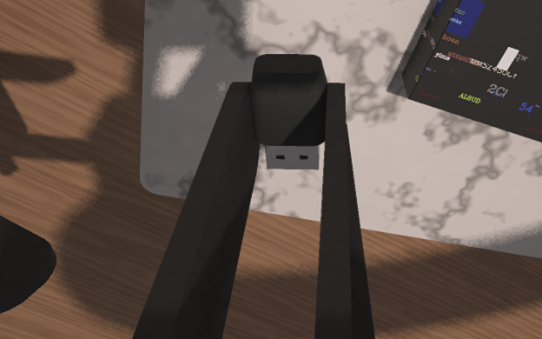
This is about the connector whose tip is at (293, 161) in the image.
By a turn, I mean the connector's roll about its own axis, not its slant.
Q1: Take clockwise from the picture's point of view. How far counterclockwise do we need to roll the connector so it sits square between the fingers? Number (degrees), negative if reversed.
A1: 0.0
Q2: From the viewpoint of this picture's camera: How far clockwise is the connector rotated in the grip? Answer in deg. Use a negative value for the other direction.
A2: 0.0
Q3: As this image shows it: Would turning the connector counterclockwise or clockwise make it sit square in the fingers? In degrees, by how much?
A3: 0.0°
